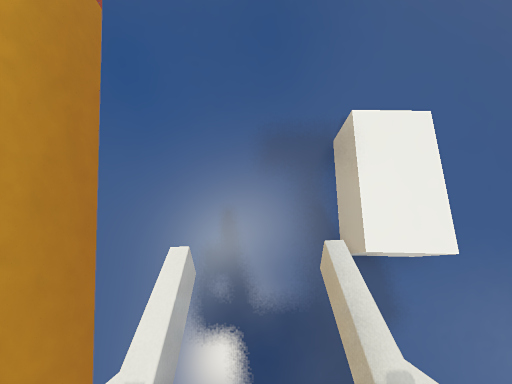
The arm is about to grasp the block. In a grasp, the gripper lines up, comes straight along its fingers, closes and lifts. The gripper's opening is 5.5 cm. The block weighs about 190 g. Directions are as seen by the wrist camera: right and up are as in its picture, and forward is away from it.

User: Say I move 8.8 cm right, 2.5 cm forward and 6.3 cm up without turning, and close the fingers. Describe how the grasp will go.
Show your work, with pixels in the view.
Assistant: Open fingertips: (372, 127) and (476, 123)
Their height above the table: 7.3 cm
Way in: clear.
Between the pads: nothing. They close 2.9 cm to the side of it.
Answer: The fingers miss it, and close on air.
